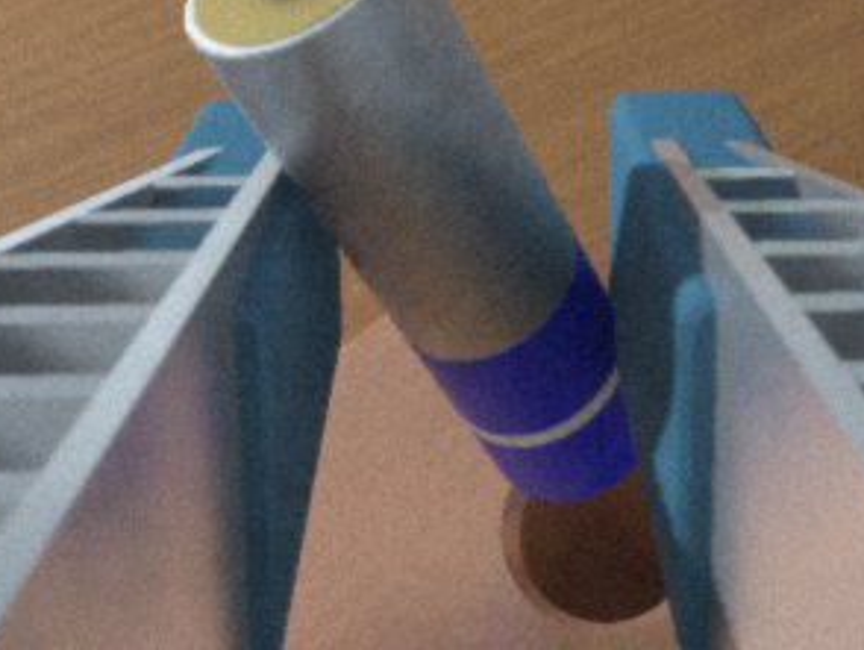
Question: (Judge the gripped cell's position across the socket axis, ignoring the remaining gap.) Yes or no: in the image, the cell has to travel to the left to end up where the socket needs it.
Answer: No

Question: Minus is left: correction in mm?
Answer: 1.3 mm

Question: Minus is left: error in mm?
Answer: -1.3 mm

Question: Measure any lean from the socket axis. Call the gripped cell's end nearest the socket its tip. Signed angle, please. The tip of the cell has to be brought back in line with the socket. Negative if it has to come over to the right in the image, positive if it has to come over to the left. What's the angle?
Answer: 15°

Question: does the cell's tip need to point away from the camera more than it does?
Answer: yes

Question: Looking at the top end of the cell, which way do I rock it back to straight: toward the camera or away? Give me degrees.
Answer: Toward the camera, 2°
